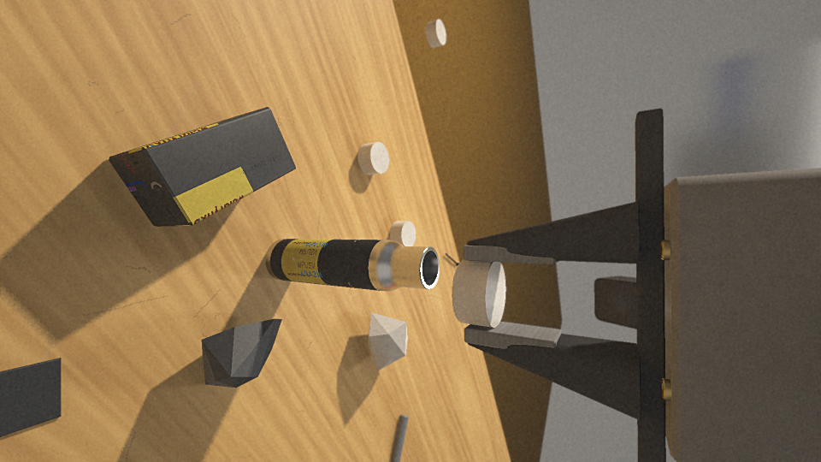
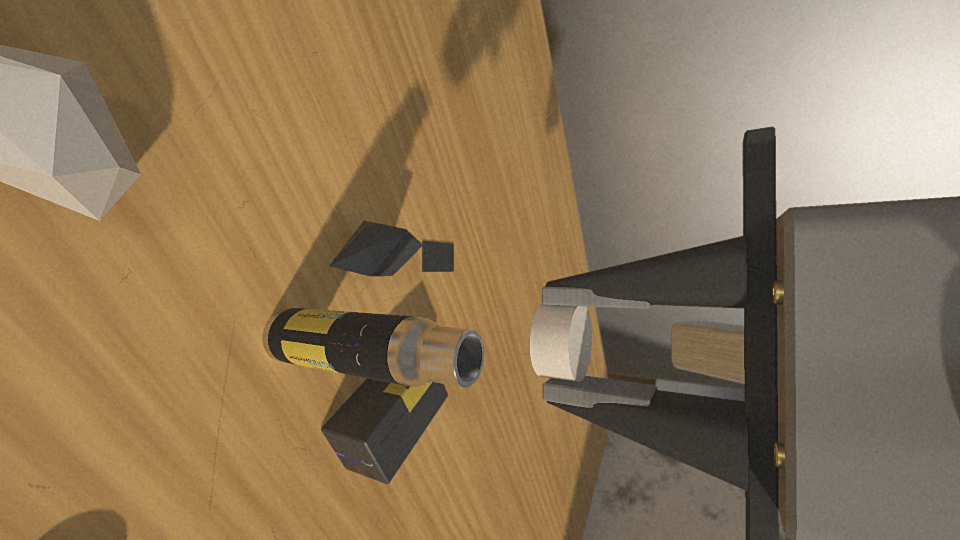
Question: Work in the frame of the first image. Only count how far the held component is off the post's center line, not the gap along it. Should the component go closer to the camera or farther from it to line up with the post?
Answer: Farther
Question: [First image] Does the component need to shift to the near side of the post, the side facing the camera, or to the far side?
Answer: far
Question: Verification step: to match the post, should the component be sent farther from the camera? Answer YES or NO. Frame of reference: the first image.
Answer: YES
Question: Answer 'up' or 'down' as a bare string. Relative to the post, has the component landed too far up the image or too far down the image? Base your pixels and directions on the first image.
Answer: down
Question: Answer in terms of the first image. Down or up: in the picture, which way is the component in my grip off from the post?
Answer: down
